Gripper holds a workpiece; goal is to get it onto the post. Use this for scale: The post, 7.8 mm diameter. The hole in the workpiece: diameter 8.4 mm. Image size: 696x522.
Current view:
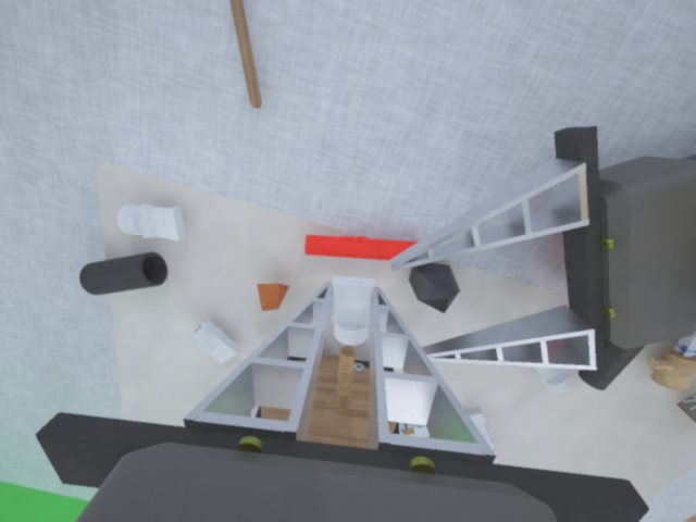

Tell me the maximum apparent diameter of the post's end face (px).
15 px

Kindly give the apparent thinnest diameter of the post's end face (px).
11 px

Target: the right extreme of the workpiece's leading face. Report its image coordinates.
[367, 335]

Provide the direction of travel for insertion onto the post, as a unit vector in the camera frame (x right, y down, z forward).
[-0.08, 0.89, 0.45]

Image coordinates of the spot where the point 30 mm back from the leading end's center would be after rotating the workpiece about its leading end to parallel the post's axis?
[356, 283]

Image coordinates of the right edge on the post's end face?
[355, 351]

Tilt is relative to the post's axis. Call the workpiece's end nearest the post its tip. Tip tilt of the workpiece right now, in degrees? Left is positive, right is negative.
-3°

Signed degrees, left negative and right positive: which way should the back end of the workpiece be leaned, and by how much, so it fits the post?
+3°

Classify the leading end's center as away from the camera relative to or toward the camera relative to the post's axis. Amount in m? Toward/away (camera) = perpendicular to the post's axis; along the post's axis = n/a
away, 0.0019 m

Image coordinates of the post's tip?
[348, 351]

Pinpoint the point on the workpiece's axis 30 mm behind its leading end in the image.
[353, 283]

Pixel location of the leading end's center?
[351, 333]

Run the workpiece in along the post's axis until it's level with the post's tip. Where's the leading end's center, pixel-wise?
[349, 348]

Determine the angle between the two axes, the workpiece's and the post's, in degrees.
3 deg
